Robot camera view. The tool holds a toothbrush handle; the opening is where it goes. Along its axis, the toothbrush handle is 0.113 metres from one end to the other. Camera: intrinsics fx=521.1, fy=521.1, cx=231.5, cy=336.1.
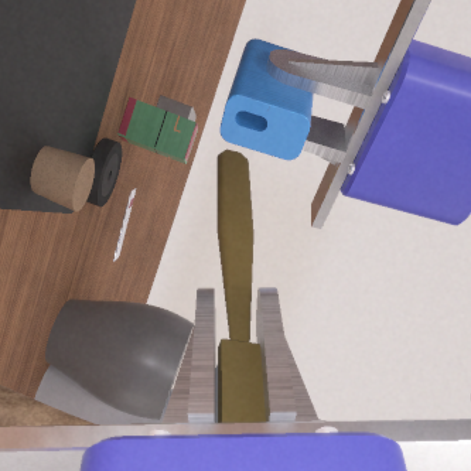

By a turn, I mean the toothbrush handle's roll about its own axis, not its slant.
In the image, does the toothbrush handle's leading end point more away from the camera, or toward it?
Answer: Away

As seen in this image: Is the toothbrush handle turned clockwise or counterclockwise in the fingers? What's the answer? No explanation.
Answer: Clockwise
